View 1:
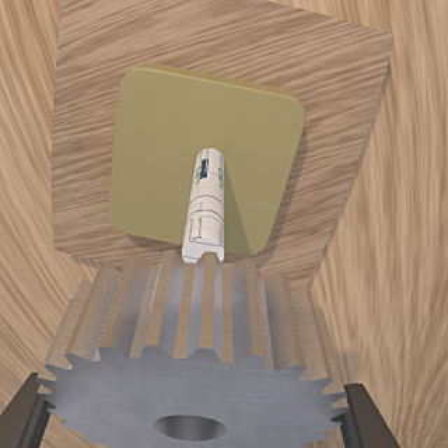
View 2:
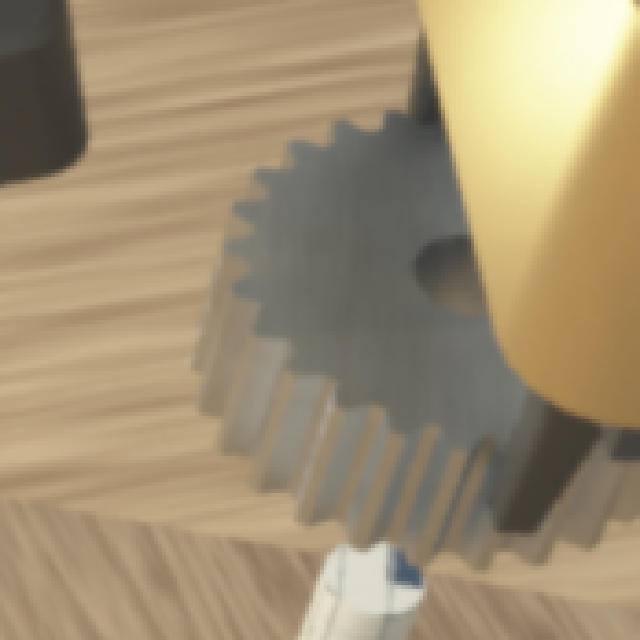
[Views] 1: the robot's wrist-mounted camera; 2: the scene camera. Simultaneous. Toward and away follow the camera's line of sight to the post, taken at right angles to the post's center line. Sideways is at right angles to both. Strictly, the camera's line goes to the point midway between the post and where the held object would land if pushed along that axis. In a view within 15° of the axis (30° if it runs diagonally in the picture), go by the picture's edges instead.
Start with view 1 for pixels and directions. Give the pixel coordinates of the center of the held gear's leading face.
(195, 346)
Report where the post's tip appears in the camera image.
(202, 254)
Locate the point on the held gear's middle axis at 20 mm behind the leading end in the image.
(190, 422)
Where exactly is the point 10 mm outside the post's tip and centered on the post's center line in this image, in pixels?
(201, 276)
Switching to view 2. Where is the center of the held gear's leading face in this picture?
(429, 393)
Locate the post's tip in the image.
(374, 577)
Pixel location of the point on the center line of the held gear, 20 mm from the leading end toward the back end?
(468, 284)
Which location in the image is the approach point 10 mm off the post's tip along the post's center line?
(392, 528)
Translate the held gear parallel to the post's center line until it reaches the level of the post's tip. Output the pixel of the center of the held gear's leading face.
(364, 576)
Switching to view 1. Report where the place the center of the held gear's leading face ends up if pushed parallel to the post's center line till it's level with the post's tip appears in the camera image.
(202, 250)
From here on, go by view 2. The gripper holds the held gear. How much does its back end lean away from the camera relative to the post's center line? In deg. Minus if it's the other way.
0
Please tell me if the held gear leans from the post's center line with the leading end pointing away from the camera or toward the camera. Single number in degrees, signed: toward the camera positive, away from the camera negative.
0
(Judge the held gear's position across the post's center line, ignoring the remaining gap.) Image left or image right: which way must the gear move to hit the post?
Image right
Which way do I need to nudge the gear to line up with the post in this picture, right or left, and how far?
Right, 1.3 mm
